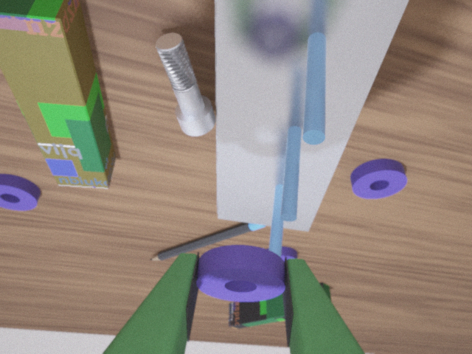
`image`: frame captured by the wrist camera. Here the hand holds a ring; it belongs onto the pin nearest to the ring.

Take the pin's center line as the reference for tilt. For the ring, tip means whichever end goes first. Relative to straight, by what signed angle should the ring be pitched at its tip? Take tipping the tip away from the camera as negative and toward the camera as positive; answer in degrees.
+2°
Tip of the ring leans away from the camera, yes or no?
Yes
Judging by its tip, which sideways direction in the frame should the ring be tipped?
Right
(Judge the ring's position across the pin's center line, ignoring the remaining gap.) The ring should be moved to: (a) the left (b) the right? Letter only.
b
